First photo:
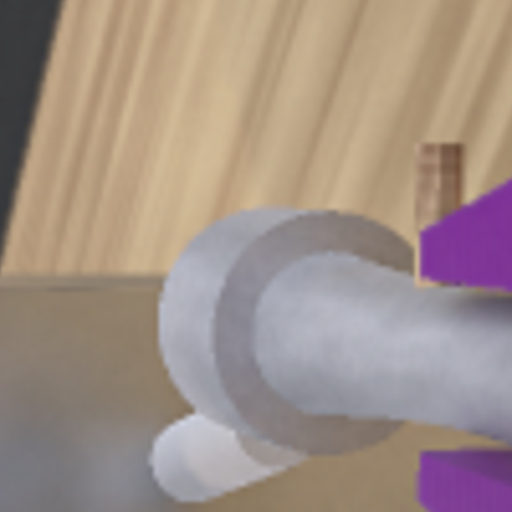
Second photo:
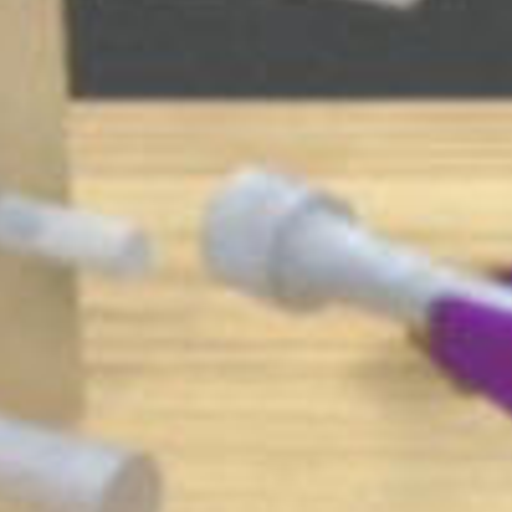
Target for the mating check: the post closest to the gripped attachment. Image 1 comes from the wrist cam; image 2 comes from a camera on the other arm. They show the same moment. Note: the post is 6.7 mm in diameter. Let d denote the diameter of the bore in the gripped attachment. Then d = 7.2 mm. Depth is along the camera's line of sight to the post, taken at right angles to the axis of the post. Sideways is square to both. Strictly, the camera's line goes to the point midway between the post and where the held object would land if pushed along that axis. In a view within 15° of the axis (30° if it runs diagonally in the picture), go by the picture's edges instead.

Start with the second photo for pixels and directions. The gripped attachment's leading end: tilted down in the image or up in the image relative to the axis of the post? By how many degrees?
up, 6°
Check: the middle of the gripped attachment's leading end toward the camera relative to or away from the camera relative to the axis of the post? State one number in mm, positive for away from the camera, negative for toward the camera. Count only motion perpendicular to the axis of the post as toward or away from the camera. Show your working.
The second photo: leading end at (243, 227), post at (135, 254)
The first photo: leading end at (267, 321), post at (277, 422)
Let g be the gap along the axis, d the offset away from the second photo's camera, and s the offset downward in the second photo
s ≈ -6.5 mm
In the second photo it looks 12.2 mm out along the axis: 0.8 g + 0.6 d + 0.01 s = 12.2
In the first photo it looks -6.4 mm across the axis (down is positive): -0.67 d + 0.74 s = -6.4
Solving: g = 13.6 mm, d = 2.4 mm
Answer: 2.4
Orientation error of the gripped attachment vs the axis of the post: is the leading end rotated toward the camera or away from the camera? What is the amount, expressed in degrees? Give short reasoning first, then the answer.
Leading end at (243, 227)
30 mm back along its center line: (416, 292)
If it were straight, that would be at (453, 274)
The difference has a component of 25.5 px toward the camera
At about 4.07 px/mm, that's 25.5 / 4.07 = 6.3 mm
Its tail end leans asin(6.3 / 30) = 12° that way, so its leading end points away from the camera
Answer: away, 12°
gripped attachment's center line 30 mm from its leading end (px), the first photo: (430, 352)
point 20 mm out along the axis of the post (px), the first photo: (371, 380)
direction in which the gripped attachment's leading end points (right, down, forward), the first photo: [-0.39, -0.02, 0.92]
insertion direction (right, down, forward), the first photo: [-0.39, 0.22, 0.90]
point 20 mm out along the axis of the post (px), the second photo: (263, 286)
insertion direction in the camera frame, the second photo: [-0.80, -0.13, 0.59]
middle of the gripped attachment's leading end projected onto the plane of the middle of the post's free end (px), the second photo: (158, 207)
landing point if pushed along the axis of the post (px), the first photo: (210, 354)
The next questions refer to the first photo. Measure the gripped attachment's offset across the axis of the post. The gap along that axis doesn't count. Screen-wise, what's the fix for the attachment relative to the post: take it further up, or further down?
Take it further down on the screen.
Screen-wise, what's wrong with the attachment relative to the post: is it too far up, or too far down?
It's too far up on the screen.
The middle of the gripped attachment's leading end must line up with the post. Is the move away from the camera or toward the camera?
away
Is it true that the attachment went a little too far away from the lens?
No
